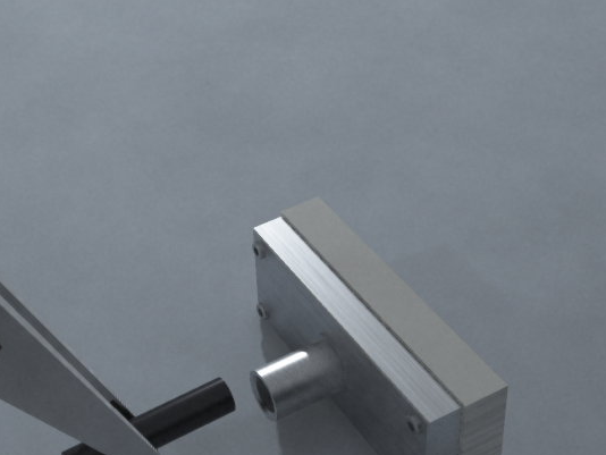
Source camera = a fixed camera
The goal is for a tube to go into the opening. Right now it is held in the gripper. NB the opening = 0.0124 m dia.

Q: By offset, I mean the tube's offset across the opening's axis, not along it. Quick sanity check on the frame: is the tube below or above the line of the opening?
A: Above
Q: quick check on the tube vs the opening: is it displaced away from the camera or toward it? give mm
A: away from the camera, 4.5 mm
